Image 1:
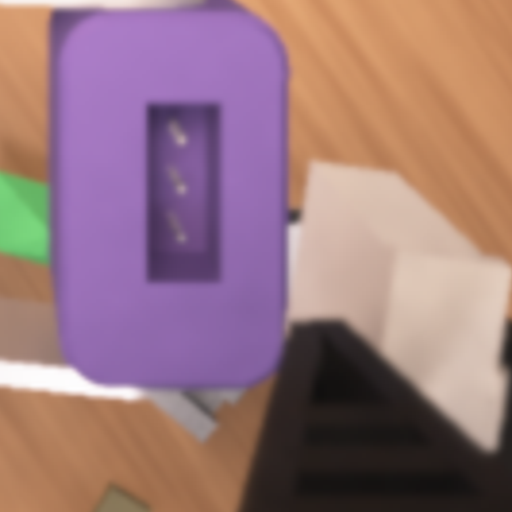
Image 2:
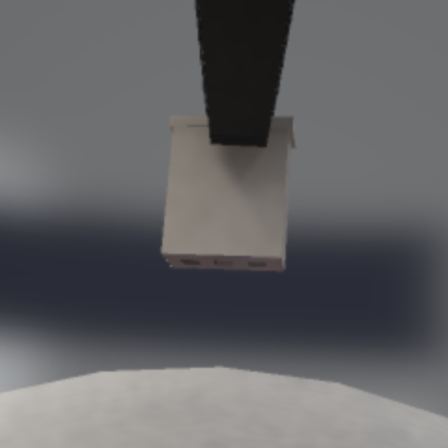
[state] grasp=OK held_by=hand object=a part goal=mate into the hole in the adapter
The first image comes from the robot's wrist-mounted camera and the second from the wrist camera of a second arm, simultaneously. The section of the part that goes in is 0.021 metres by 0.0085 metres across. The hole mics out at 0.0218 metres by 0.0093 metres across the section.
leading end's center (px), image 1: (336, 270)
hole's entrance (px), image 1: (183, 193)
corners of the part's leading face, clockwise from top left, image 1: (310, 159), (394, 172), (362, 380), (278, 368)
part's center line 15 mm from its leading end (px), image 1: (385, 338)
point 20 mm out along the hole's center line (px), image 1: (214, 251)
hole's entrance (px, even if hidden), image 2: (217, 403)
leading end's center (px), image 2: (224, 263)
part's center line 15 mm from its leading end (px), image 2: (230, 184)
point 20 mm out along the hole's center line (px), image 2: (223, 280)
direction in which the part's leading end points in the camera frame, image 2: [-0.06, 0.98, -0.20]
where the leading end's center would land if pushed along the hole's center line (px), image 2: (216, 409)
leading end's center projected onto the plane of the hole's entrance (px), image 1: (275, 190)
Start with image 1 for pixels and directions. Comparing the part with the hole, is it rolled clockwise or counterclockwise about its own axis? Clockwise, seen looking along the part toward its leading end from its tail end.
clockwise
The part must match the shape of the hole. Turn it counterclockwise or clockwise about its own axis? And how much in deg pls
8.3° counterclockwise
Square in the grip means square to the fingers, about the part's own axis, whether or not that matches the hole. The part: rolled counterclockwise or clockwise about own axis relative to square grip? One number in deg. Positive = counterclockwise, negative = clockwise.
-8.3
